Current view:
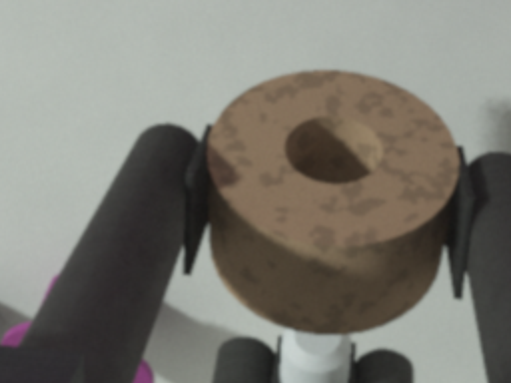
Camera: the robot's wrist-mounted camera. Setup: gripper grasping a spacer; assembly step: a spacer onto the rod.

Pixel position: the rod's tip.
(317, 335)

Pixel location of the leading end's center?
(326, 237)

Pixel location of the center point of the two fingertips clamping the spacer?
(330, 180)

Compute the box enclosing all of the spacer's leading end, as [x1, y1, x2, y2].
[209, 156, 441, 336]

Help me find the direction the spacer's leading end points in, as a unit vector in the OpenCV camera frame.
[-0.05, 0.81, 0.58]

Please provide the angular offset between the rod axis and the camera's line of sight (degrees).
36

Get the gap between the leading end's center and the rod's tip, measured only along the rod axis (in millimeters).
23

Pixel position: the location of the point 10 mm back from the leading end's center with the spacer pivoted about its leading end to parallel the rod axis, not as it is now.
(329, 194)

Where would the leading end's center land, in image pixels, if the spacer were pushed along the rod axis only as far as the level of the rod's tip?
(318, 325)

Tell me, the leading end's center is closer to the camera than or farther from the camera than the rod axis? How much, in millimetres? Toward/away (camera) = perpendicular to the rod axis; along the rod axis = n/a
2 mm farther

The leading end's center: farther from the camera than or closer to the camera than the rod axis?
farther

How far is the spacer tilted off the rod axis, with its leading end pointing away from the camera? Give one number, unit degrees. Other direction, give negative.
0

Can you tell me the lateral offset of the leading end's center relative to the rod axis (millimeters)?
2
